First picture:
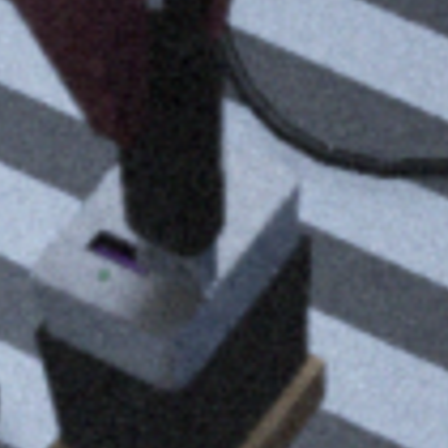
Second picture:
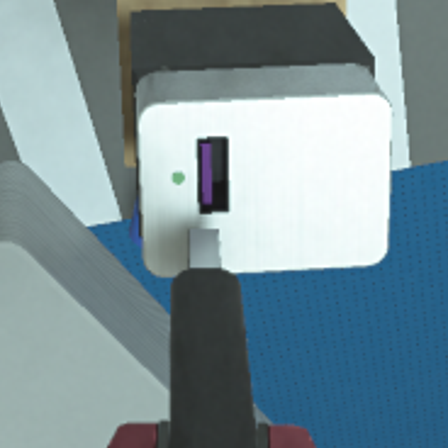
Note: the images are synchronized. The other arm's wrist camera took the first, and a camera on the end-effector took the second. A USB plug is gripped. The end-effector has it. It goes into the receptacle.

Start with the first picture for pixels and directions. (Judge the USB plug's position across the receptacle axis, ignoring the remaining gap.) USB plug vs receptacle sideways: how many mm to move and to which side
8 mm, left

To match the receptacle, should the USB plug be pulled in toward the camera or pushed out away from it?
Pushed out

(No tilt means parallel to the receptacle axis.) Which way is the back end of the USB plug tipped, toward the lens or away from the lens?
Toward the lens

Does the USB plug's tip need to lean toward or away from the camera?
It needs to lean toward the camera.
